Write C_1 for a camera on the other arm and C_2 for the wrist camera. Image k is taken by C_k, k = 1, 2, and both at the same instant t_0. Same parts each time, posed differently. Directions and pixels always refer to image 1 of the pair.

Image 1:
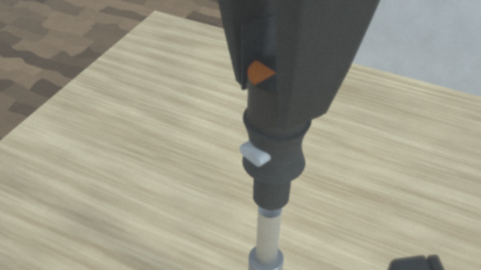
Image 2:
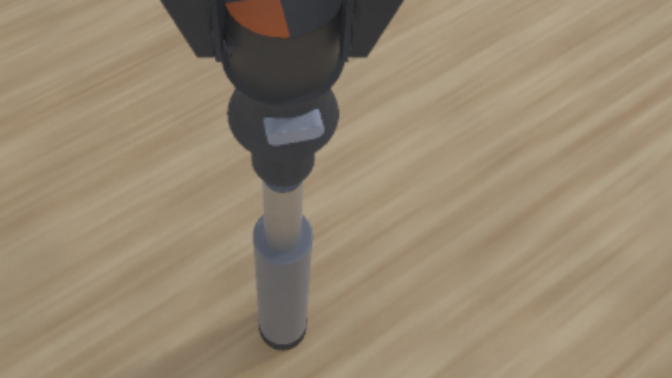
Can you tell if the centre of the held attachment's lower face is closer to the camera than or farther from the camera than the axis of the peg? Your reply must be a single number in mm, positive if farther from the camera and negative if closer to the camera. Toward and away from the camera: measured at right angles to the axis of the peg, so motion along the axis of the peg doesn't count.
0.0
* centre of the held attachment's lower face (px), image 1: [270, 197]

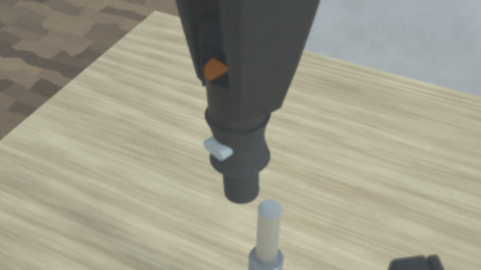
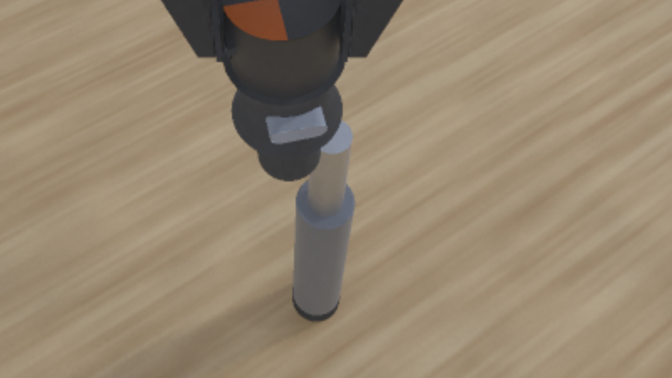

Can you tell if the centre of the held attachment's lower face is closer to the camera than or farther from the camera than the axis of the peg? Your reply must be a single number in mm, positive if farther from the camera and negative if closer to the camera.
4.4
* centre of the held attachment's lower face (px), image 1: [241, 191]

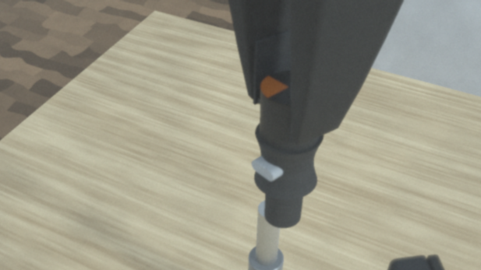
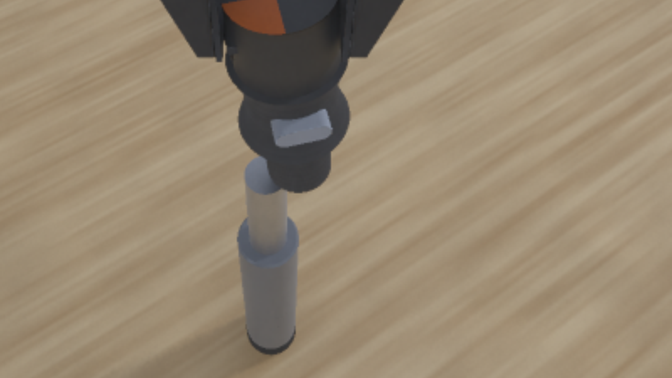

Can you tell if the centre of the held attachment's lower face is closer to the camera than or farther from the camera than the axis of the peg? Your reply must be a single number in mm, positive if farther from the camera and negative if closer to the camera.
-5.4
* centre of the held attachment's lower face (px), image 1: [282, 215]

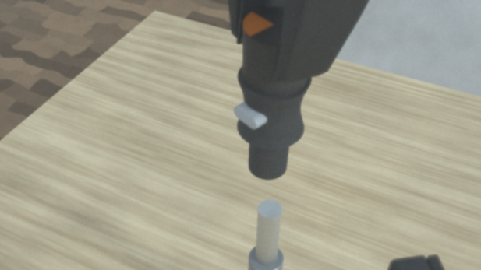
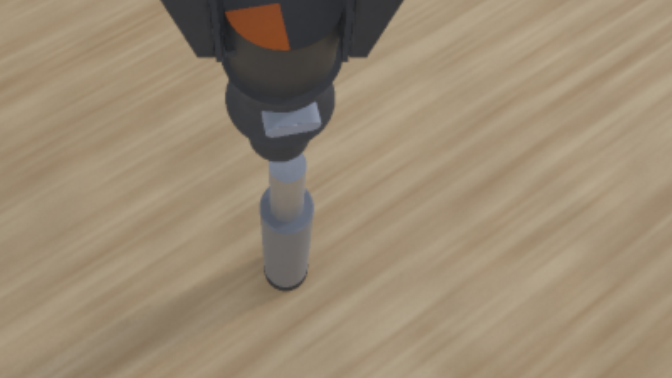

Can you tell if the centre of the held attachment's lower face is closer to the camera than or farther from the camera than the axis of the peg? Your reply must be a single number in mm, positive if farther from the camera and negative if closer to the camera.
1.0
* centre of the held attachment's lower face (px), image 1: [267, 166]
